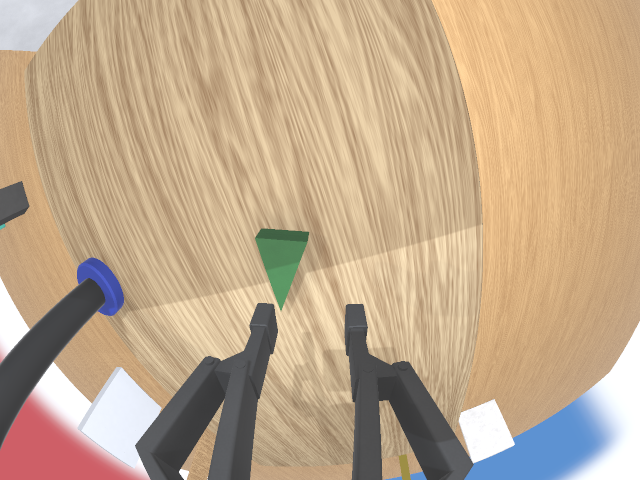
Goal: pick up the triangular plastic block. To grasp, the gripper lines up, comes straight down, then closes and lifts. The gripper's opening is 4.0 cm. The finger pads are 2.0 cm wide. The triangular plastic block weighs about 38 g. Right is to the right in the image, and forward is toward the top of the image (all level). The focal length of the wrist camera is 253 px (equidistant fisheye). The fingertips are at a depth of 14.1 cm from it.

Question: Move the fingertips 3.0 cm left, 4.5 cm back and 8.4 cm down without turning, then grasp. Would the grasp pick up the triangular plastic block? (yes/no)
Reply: yes

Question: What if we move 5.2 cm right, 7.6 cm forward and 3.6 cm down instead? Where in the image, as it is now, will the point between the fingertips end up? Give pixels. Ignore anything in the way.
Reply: (398, 177)

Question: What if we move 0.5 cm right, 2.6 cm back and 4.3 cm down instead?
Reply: (321, 308)
